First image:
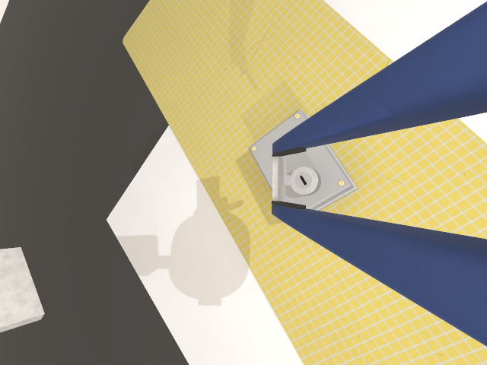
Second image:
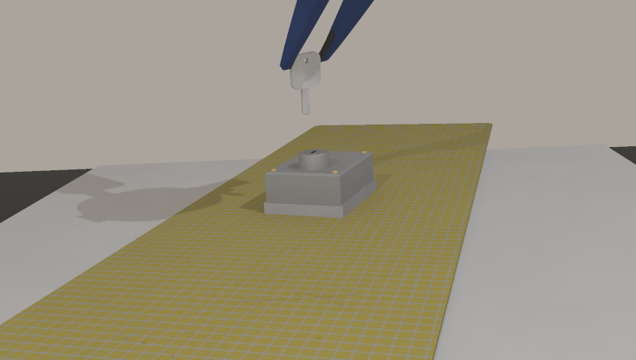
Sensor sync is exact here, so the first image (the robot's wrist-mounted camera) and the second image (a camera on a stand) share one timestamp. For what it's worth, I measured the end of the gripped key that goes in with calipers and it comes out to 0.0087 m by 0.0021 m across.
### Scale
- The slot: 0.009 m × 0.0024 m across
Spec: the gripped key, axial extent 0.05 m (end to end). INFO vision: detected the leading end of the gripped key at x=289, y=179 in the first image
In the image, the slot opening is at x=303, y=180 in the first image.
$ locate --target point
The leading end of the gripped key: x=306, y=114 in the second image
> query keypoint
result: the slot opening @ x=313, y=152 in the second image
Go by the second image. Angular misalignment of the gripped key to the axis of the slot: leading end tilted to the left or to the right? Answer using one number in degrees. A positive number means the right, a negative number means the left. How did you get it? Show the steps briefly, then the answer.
Leading end at x=306, y=114
30 mm back along its center line: x=305, y=78
If it were straight, that would be at x=304, y=76
The difference has a component of 1.1 px to the right
At about 1.28 px/mm, that's 1.1 / 1.28 = 0.9 mm
Its tail end leans asin(0.9 / 30) = 2° that way, so its leading end points to the left
Answer: -2

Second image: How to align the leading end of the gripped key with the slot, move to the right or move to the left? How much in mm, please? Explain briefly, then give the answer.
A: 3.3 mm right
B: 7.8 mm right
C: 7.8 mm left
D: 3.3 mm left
Leading end at x=306, y=114, slot at x=313, y=152
Gap along the axis ≈ 30.3 mm
Pushed straight in, it lands at x=309, y=152
Its miss has a component of 4.1 px to the left
Scale that way ≈ 1.24 px/mm
Offset = 4.1 / 1.24 = 3.3 mm
Answer: A

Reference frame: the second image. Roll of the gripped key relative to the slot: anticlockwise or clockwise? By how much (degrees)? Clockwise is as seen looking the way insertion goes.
clockwise, 33 deg

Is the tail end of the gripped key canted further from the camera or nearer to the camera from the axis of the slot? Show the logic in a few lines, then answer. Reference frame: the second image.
If it were straight, the gripped key would be seen about 82° from end-on
It's seen about 71° from end-on
Its tail end leans 82 - 71 = 11° nearer to the camera, so its leading end points further from the camera
Answer: nearer
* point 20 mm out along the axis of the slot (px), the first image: x=296, y=177
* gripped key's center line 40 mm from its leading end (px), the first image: x=278, y=178
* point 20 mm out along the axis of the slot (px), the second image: x=311, y=127
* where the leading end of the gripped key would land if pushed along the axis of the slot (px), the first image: x=300, y=183

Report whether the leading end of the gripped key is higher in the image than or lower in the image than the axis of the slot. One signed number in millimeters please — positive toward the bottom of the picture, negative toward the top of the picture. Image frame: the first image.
+3.0

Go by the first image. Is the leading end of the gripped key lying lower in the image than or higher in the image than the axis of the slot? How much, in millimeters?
lower, 3.0 mm
